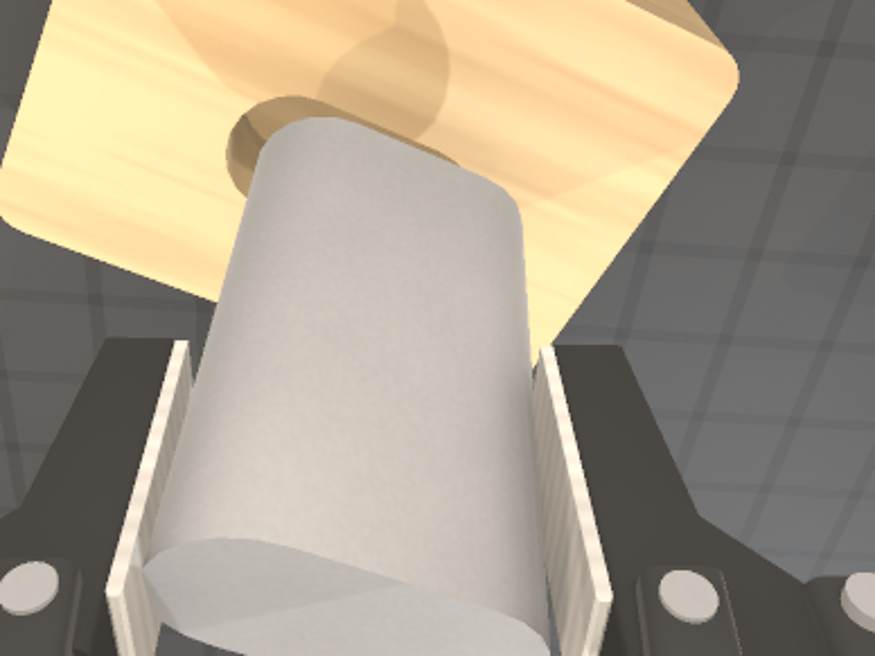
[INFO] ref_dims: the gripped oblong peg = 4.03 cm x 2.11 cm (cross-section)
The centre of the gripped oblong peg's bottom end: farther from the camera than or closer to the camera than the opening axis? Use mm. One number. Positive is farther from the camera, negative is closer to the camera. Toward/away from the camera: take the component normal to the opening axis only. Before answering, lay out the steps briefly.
Leading end at (390, 202), opening at (352, 182)
Gap along the axis ≈ 12.2 mm
Pushed straight in, it lands at (389, 161)
Its miss has a component of 21.2 px closer to the camera
Scale that way ≈ 5.55 px/mm
Offset = 21.2 / 5.55 = 3.8 mm
=> -3.8

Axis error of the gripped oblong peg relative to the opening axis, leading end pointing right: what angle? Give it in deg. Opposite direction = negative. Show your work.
Leading end at (390, 202)
50 mm back along its center line: (360, 508)
If it were straight, that would be at (396, 464)
The difference has a component of 35.0 px left
At about 9.8 px/mm, that's 35.0 / 9.8 = 3.6 mm
Its back end leans asin(3.6 / 50) = 4° that way, so its leading end points right
=> 4

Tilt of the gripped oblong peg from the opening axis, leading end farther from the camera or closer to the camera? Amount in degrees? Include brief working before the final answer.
Leading end at (390, 202)
50 mm back along its center line: (360, 508)
If it were straight, that would be at (396, 464)
The difference has a component of 48.6 px farther from the camera
At about 6.82 px/mm, that's 48.6 / 6.82 = 7.1 mm
Its back end leans asin(7.1 / 50) = 8° that way, so its leading end points closer to the camera
=> 8° closer

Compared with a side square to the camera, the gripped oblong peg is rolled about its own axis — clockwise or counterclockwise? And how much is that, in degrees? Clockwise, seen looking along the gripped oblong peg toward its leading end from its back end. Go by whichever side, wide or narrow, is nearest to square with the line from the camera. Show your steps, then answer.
Across its leading end, its midline runs from (262, 150) to (510, 251)
Square to the camera, that would run from (254, 189) to (527, 216)
So it's rolled about 21° clockwise
=> 21° clockwise

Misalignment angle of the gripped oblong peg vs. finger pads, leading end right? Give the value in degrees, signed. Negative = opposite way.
4

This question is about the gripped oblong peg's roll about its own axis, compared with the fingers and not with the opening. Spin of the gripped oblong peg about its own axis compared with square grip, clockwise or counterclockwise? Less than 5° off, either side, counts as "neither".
clockwise
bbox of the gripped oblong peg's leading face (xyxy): [257, 117, 522, 278]
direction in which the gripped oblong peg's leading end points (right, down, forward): [0.07, -0.64, 0.77]
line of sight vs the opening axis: 30°
